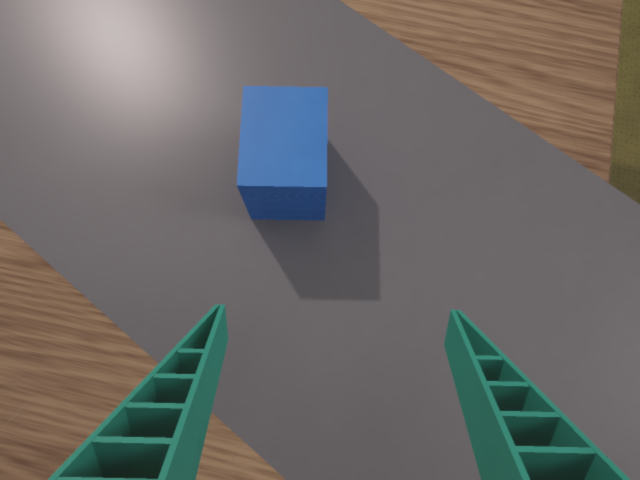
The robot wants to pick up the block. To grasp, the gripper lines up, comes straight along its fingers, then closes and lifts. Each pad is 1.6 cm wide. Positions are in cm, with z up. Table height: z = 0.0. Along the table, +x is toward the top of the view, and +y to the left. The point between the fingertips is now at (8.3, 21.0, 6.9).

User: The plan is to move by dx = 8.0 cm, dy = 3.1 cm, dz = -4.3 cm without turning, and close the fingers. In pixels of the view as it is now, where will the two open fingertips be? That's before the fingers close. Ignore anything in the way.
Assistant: (186, 162) and (347, 166)

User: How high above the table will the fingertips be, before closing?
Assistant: 2.6 cm

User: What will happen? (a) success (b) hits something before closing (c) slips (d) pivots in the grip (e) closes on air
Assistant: a

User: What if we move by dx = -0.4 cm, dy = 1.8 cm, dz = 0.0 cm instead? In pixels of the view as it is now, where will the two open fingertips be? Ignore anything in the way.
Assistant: (173, 335) and (395, 340)

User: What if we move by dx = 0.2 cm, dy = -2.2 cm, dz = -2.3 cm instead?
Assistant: (292, 322) and (486, 326)
